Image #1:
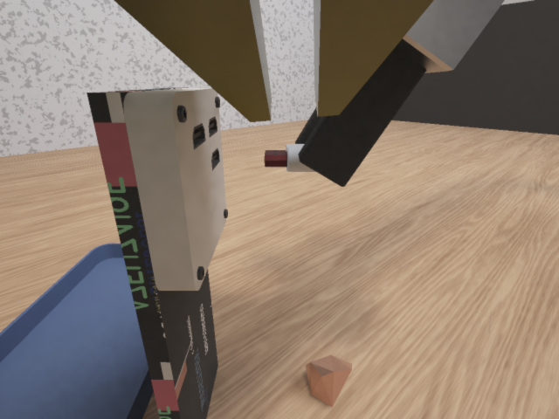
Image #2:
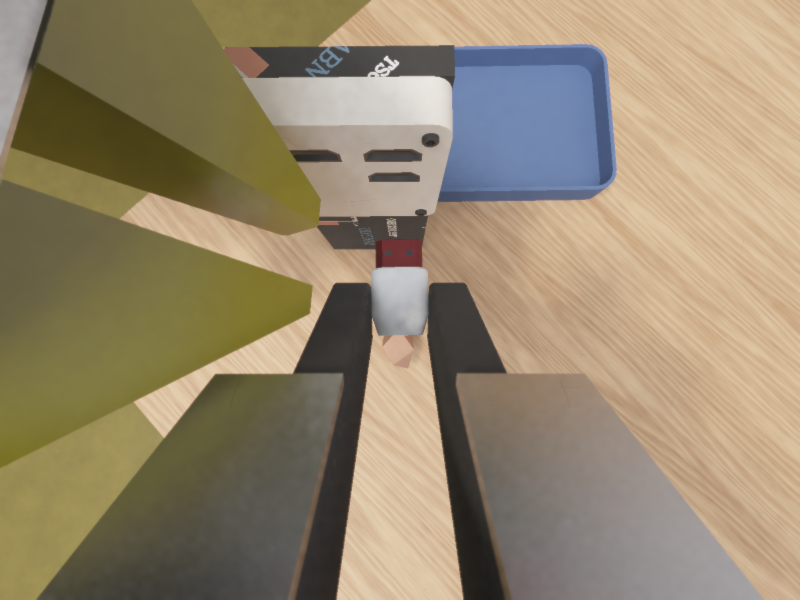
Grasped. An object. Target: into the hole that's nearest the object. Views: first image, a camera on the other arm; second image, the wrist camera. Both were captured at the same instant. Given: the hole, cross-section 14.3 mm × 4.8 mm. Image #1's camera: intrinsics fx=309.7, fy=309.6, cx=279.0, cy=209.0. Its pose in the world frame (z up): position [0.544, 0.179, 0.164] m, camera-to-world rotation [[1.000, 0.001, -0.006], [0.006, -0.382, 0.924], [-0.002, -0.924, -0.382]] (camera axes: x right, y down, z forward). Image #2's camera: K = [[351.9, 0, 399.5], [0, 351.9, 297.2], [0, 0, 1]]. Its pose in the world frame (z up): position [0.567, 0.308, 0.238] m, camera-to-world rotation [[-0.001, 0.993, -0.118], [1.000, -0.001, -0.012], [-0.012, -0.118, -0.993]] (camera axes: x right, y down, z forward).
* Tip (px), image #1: (264, 157)
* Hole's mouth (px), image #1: (215, 158)
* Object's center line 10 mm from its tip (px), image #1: (288, 157)
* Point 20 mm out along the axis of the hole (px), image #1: (264, 158)
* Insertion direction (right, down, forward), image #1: [-1.00, 0.00, 0.01]
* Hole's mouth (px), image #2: (394, 177)
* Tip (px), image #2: (398, 241)
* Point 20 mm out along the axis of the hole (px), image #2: (394, 240)
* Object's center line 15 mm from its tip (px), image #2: (399, 290)
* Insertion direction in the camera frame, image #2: [0.00, -0.99, 0.12]
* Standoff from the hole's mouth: 20.2 mm
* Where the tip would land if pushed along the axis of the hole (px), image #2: (398, 177)
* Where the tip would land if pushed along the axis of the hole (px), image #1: (216, 157)

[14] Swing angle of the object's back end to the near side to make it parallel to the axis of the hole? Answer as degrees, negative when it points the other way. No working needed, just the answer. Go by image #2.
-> 0.0

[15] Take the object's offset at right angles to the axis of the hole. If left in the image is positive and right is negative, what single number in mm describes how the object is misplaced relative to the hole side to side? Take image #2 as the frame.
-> -1.4 mm

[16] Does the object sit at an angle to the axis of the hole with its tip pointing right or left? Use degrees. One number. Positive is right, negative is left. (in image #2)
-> -1.3

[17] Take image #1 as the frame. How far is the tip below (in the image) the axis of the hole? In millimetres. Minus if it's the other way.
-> -0.2
